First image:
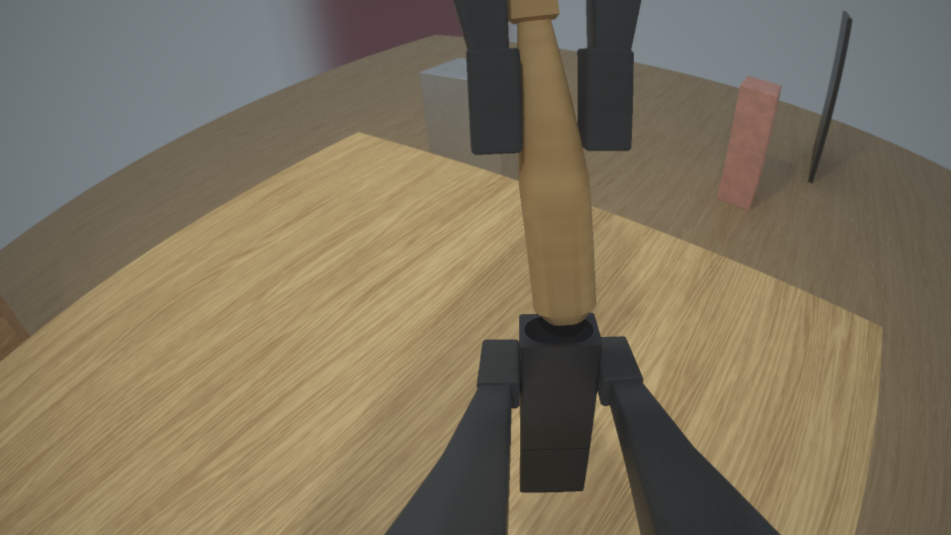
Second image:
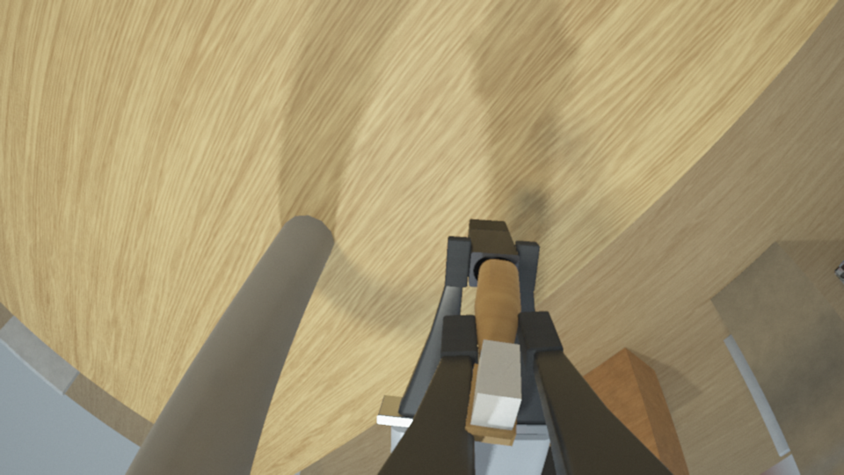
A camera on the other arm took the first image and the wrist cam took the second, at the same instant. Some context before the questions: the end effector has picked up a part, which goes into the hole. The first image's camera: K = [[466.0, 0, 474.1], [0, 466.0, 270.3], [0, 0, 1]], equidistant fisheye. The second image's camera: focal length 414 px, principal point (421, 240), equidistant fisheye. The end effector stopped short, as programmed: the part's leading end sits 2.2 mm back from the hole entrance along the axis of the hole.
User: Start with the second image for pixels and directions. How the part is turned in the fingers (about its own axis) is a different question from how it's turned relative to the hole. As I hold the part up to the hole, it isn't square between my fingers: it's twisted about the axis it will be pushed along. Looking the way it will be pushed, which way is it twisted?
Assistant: Clockwise
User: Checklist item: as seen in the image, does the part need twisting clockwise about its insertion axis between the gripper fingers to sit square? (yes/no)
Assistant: No
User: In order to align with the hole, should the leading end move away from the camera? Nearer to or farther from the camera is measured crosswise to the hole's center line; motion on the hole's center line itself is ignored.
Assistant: yes
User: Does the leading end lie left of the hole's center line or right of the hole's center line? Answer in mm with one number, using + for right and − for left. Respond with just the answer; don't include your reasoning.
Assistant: 2.2
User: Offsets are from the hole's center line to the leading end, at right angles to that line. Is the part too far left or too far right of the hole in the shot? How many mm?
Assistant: Right, 2.2 mm
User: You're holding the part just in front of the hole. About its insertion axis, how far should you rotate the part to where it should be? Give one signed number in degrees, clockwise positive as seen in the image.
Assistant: -3°
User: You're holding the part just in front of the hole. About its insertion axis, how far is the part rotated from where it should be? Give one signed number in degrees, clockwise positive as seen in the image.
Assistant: +3°
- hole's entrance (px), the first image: (559, 329)
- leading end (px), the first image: (565, 317)
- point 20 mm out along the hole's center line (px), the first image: (560, 257)
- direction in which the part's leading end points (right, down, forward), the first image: [0.15, 0.89, 0.43]
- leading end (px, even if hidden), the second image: (498, 269)
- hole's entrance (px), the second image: (493, 271)
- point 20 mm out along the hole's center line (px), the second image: (497, 290)
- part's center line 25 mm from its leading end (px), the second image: (498, 295)
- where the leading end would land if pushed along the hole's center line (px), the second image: (498, 267)
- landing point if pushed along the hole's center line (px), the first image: (565, 325)
